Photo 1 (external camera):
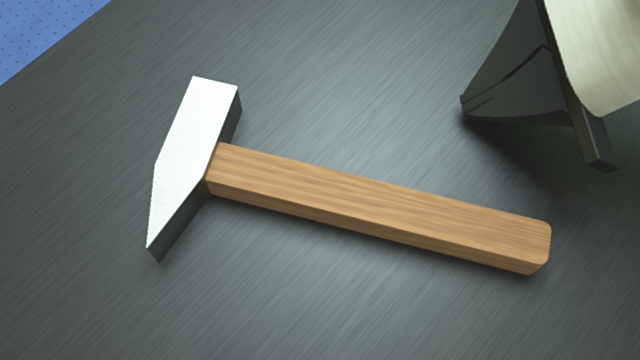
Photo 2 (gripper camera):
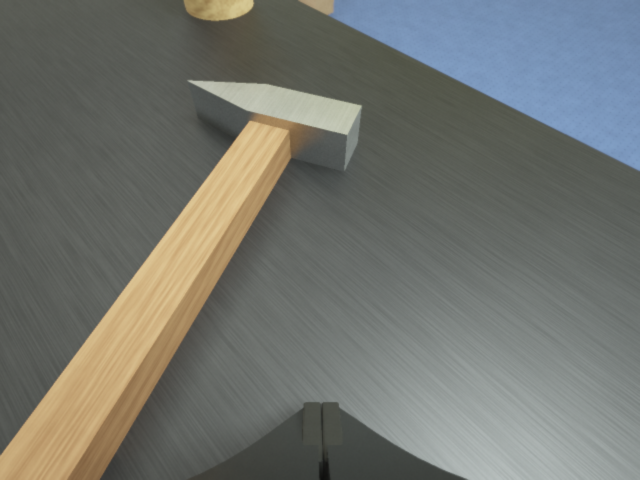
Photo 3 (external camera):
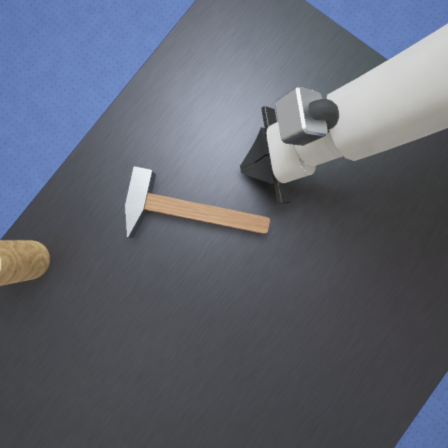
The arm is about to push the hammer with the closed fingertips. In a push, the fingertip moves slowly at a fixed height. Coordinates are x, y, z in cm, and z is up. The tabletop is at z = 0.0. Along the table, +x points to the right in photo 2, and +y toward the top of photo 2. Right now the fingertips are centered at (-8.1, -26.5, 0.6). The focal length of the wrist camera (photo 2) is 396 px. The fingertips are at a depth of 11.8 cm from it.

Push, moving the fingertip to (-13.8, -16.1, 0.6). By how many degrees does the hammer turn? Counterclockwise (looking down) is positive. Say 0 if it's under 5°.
-44
